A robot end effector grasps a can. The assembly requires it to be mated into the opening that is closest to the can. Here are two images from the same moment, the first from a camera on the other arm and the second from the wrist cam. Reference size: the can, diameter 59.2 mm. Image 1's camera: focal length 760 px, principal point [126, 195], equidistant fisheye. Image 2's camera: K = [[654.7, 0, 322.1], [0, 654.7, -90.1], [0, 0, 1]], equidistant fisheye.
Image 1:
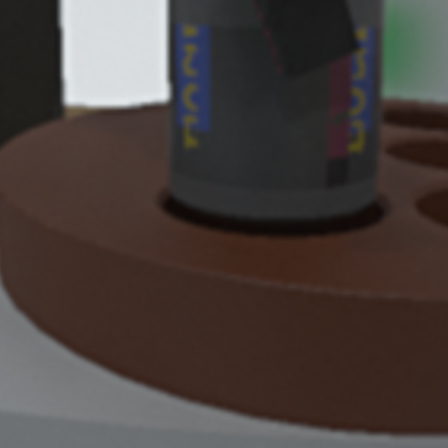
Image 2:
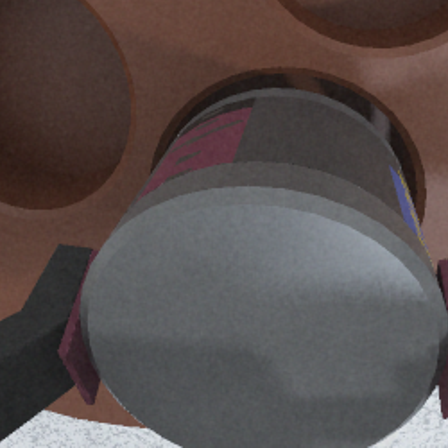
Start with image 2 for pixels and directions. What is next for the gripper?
It's lined up and straight, so slide it straight in.
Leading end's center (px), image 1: [272, 192]
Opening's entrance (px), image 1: [274, 198]
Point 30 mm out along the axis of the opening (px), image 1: [277, 93]
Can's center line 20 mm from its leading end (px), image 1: [274, 123]
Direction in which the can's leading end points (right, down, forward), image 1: [0.02, 0.96, 0.28]
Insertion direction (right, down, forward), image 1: [0.02, 0.96, 0.28]
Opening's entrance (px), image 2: [286, 200]
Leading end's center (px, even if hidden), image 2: [281, 203]
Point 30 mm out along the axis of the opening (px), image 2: [278, 260]
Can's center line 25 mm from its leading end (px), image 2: [274, 252]
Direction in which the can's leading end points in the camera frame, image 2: [0.00, 0.02, 1.00]
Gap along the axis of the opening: 1.5 mm
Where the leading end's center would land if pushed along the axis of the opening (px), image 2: [282, 200]
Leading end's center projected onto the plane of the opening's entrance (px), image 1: [272, 197]
